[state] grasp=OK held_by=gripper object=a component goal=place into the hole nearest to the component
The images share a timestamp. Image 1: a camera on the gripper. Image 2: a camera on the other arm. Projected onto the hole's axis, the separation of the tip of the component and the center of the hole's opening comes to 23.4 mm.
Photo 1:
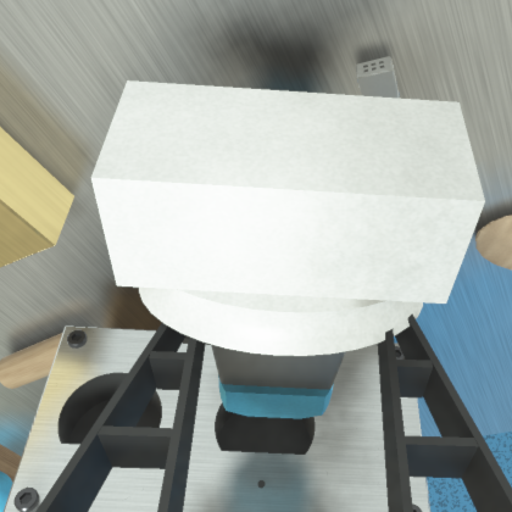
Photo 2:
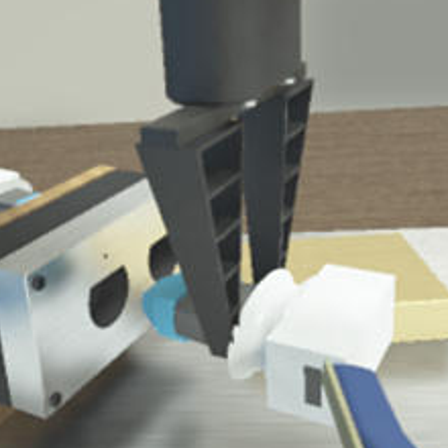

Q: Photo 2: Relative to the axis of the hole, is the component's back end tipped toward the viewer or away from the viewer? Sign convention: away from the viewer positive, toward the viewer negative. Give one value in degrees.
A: 0

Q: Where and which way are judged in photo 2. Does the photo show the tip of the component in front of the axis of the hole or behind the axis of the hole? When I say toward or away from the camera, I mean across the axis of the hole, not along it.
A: in front

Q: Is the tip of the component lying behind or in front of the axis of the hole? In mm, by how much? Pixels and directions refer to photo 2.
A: 4.6 mm in front

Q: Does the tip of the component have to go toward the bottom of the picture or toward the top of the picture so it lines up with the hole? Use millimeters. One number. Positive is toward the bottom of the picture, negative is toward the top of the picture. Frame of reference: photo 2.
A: +2.9

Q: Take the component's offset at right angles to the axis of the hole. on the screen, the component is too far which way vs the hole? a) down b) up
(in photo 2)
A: b
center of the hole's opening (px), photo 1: [265, 424]
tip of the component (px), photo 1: [274, 400]
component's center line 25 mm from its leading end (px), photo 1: [278, 347]
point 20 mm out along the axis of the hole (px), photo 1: [266, 389]
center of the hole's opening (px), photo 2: [109, 293]
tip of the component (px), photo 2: [152, 296]
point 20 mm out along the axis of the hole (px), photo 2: [149, 303]
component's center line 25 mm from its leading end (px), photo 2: [208, 309]
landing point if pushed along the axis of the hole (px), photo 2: [105, 285]
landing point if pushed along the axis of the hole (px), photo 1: [272, 441]

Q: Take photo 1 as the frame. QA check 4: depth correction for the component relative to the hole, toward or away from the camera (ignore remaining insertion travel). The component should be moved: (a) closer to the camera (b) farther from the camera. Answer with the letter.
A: b
